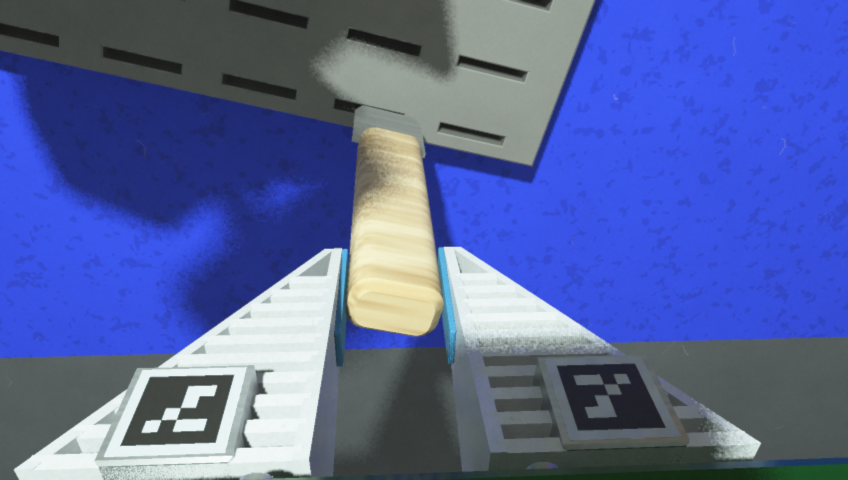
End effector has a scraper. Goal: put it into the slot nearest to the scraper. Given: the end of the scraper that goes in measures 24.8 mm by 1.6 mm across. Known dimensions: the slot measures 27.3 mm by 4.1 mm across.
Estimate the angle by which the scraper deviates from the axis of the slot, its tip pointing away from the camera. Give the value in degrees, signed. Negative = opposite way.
0
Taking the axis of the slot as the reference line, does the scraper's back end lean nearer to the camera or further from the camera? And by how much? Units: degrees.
0 deg
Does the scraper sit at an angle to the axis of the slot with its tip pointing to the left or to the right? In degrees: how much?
0 deg
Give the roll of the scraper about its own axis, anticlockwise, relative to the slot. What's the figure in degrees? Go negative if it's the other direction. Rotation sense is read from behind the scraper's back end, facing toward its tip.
-1
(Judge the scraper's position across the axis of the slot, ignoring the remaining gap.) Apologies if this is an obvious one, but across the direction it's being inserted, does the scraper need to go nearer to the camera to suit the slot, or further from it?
further
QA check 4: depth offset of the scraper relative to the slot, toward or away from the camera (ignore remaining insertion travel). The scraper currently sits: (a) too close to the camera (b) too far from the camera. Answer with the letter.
a
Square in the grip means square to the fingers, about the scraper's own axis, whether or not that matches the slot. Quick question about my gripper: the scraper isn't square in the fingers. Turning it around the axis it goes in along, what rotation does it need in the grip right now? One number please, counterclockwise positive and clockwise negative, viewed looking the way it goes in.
15°
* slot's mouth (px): (369, 111)
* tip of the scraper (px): (387, 112)
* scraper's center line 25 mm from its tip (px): (388, 137)
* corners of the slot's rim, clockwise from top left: (335, 99), (404, 114), (402, 124), (333, 109)
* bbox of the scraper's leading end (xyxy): [362, 105, 412, 119]
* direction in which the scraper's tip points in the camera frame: [-0.06, -0.52, 0.85]
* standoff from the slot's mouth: 5.8 mm
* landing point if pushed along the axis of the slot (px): (387, 107)
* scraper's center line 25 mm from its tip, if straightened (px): (388, 137)
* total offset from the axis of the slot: 7.4 mm
